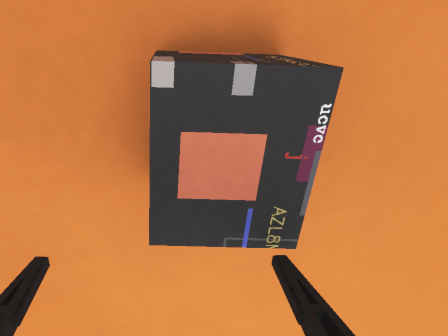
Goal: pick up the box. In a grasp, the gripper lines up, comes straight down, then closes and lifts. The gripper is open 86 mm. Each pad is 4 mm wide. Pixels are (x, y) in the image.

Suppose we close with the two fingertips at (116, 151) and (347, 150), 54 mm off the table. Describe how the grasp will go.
It's held firmly, and lifts cleanly.
